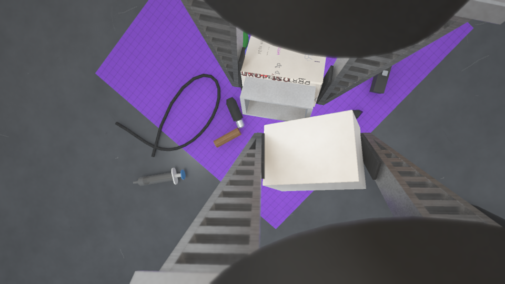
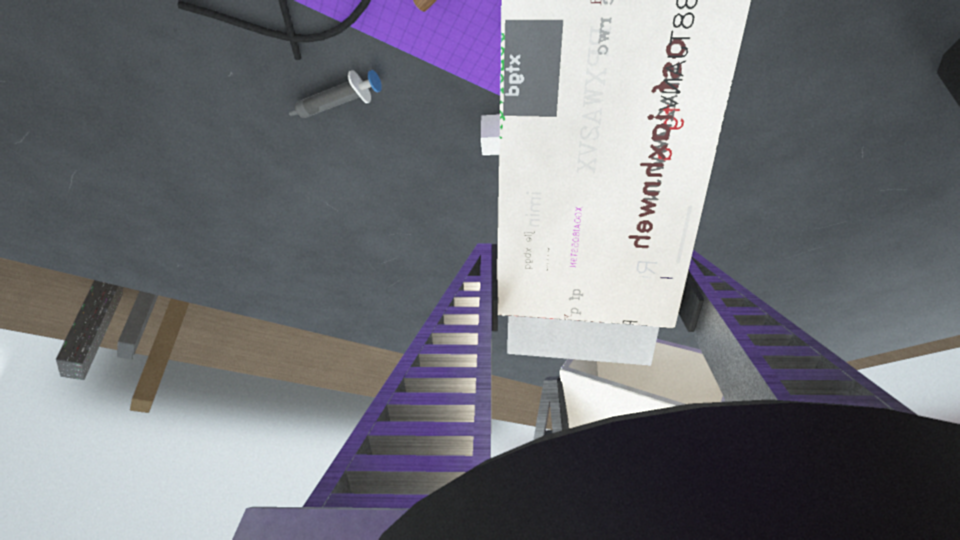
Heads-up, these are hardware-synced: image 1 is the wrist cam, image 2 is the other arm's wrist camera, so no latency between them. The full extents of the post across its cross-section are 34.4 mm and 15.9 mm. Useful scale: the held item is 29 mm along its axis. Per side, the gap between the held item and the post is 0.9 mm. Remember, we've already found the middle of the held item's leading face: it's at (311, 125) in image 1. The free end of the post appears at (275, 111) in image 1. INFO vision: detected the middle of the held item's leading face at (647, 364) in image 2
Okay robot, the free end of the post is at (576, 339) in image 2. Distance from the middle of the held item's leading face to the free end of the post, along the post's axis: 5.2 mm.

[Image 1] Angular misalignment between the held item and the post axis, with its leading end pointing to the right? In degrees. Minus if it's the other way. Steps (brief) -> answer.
Leading end at (311, 125)
20 mm back along its center line: (313, 167)
If it were straight, that would be at (306, 165)
The difference has a component of 7.6 px to the right
At about 2.29 px/mm, that's 7.6 / 2.29 = 3.3 mm
Its back end leans asin(3.3 / 20) = 9° that way, so its leading end points to the left
Answer: -9

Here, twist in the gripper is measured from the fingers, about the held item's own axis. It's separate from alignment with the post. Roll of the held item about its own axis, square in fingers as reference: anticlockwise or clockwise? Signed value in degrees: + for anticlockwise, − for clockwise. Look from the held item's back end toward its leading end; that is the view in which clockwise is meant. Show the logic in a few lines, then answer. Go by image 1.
Across its leading end, its midline runs from (273, 131) to (356, 119)
Square in the fingers, that would run from (269, 125) to (354, 126)
So it's rolled about 27° anticlockwise
Answer: 27

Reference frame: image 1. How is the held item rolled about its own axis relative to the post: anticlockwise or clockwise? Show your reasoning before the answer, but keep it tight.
Across its leading end, its midline runs from (273, 131) to (356, 119)
Matched to the post, that would run from (269, 125) to (354, 126)
So it's rolled about 27° anticlockwise
Answer: Anticlockwise

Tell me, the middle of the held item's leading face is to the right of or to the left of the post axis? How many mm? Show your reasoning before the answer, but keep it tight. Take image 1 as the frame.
Leading end at (311, 125), post at (275, 111)
Gap along the axis ≈ 5.2 mm
Pushed straight on, it lands at (313, 116)
Its miss has a component of 38.2 px to the right
Scale that way ≈ 2.07 px/mm
Offset = 38.2 / 2.07 = 18.5 mm
Answer: Right, 18.5 mm

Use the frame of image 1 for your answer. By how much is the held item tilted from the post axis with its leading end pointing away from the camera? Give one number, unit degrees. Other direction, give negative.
-6

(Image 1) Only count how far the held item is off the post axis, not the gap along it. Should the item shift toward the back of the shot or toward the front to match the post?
Toward the back

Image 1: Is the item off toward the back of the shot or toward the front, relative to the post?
Toward the front
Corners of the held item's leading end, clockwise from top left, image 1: (264, 124), (352, 109), (359, 127), (282, 137)
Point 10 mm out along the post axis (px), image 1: (271, 129)
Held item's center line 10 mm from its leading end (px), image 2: (647, 391)
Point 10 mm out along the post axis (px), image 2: (573, 370)
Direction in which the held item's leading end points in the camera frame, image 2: [-0.18, -0.83, -0.53]
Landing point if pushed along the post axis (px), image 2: (651, 348)
